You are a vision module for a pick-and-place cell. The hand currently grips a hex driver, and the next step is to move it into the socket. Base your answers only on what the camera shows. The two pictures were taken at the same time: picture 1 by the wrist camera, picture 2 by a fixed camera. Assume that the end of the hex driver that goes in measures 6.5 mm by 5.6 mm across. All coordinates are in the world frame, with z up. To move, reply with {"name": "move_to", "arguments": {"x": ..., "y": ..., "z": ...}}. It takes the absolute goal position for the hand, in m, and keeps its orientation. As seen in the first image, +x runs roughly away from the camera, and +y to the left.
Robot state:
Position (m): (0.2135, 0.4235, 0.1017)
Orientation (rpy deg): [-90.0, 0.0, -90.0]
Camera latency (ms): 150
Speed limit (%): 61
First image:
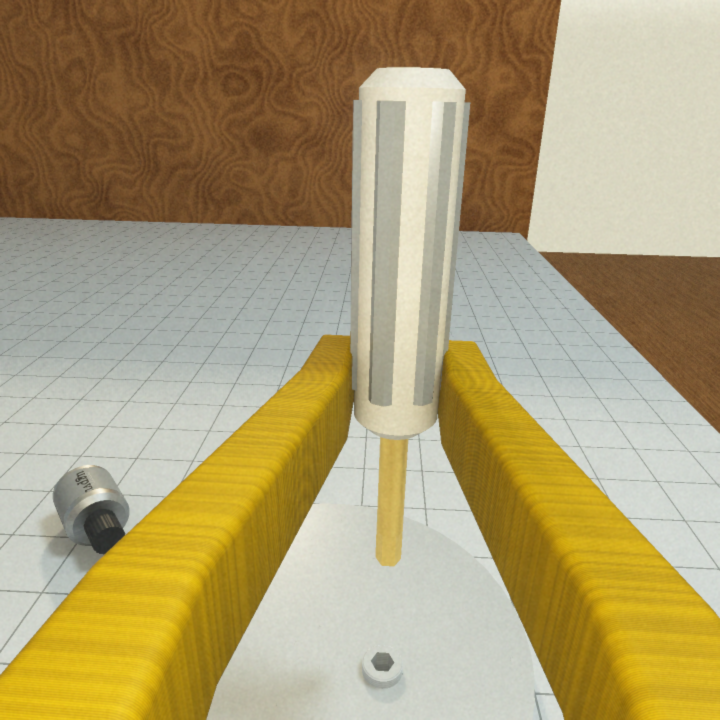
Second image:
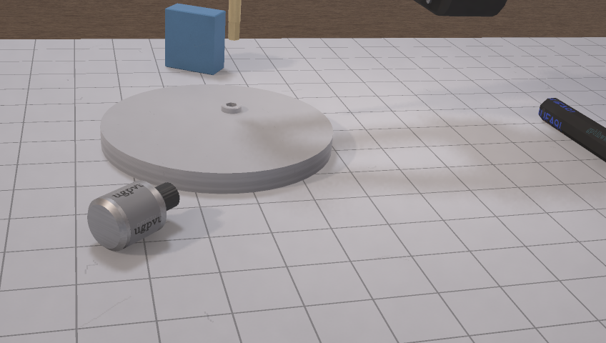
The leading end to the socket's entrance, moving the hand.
{"name": "move_to", "arguments": {"x": 0.2135, "y": 0.4235, "z": 0.0641}}
